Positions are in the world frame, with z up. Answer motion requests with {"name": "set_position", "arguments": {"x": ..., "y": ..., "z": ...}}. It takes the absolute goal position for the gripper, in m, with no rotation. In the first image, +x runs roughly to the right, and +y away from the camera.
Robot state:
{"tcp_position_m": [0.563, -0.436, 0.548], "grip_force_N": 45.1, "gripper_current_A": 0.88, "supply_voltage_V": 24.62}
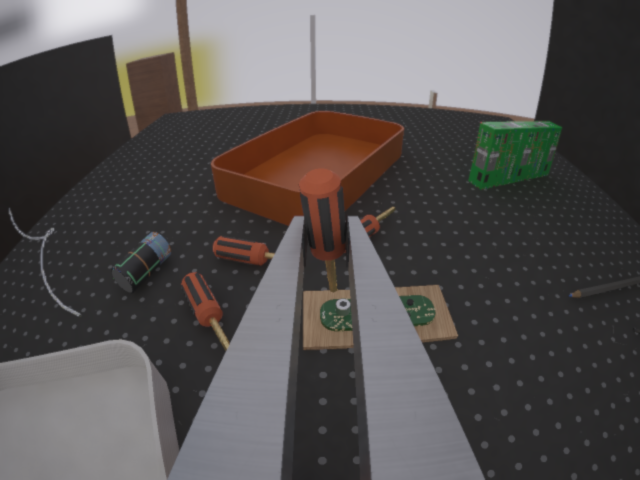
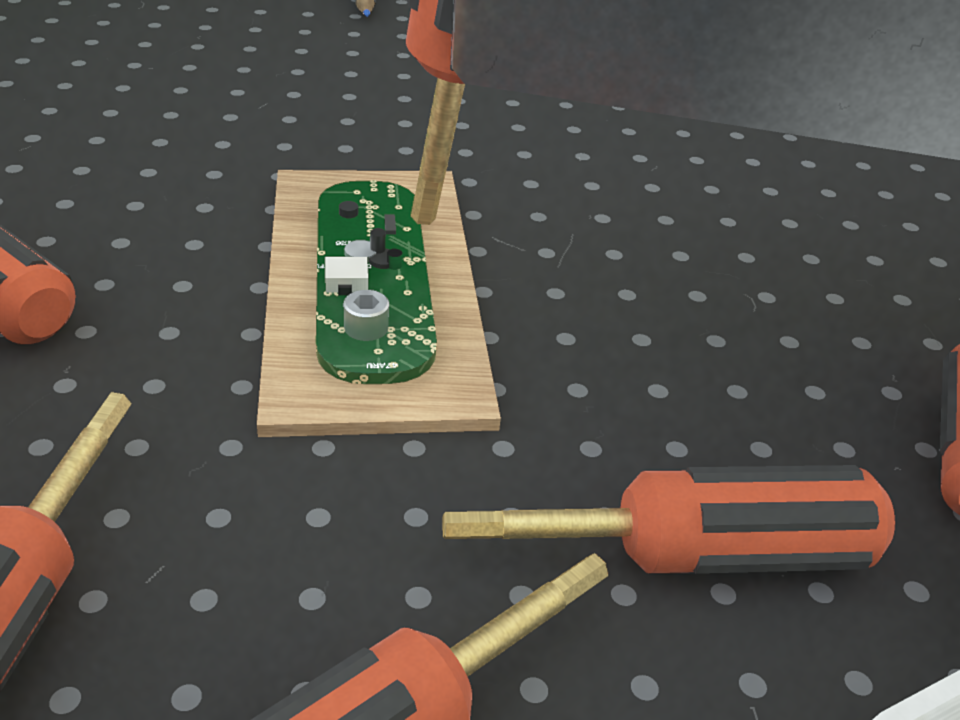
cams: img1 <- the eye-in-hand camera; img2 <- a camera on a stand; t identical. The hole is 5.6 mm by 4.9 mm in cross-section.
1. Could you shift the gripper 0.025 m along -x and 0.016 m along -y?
{"name": "set_position", "arguments": {"x": 0.538, "y": -0.452, "z": 0.548}}

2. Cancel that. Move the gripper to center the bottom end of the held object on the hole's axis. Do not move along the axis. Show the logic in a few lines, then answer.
Now at [0.563, -0.436, 0.548]
Move by [0.007, 0.011, 0.000]
x: 0.563 + 0.007 = 0.570
y: -0.436 + 0.011 = -0.425
z: 0.548 + 0.000 = 0.548
=> {"name": "set_position", "arguments": {"x": 0.570, "y": -0.425, "z": 0.548}}
